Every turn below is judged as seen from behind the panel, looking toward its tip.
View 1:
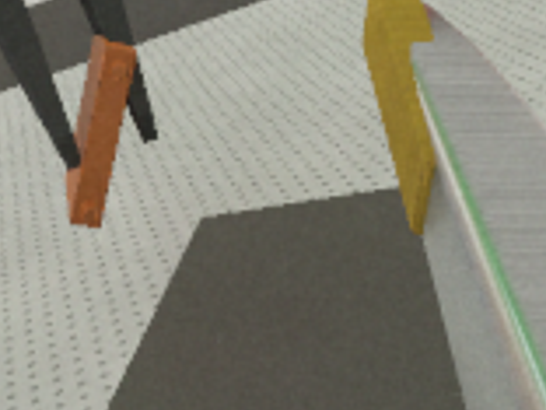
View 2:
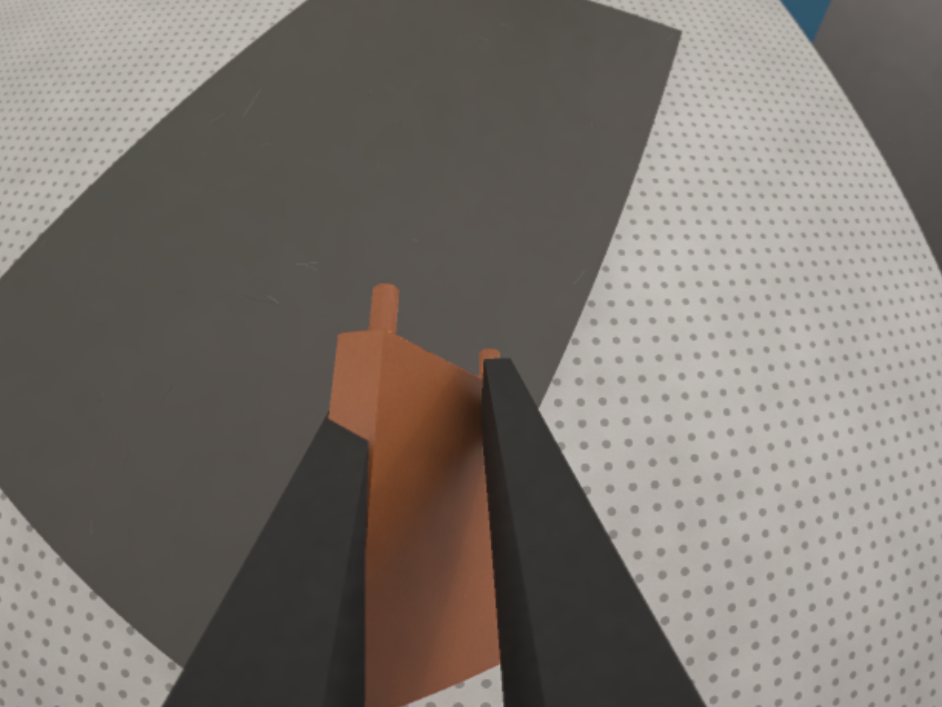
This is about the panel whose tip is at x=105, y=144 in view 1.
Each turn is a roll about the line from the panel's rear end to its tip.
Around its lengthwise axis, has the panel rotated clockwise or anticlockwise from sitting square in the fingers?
Anticlockwise
